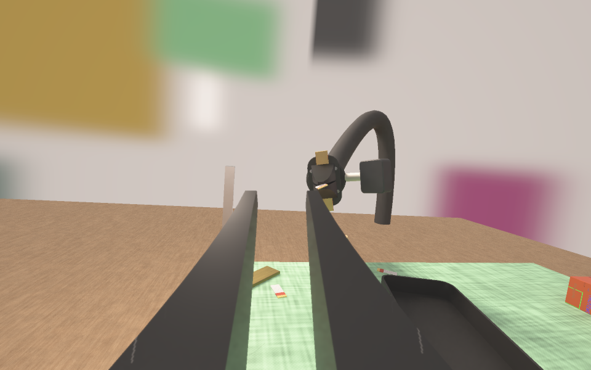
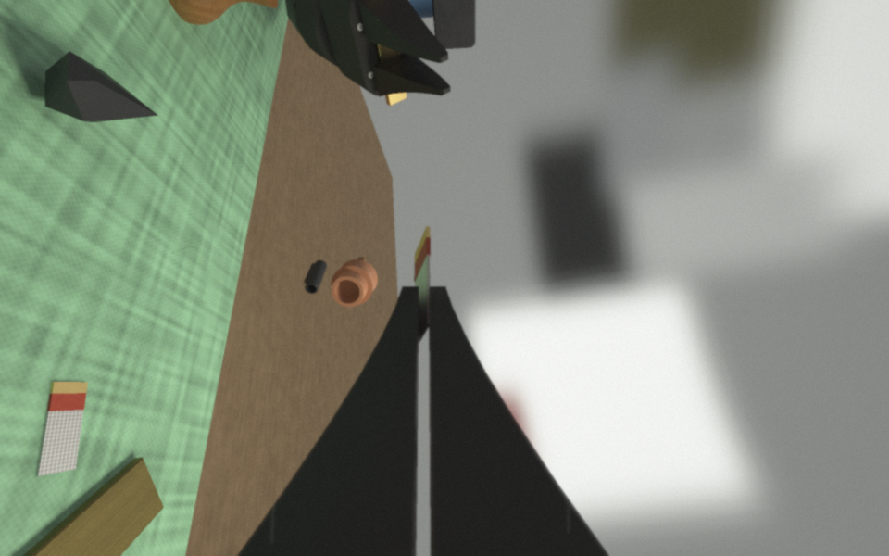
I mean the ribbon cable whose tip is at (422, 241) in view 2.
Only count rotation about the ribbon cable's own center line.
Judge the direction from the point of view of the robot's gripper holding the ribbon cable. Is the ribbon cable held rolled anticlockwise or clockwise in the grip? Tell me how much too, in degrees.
Clockwise, 16.2 deg
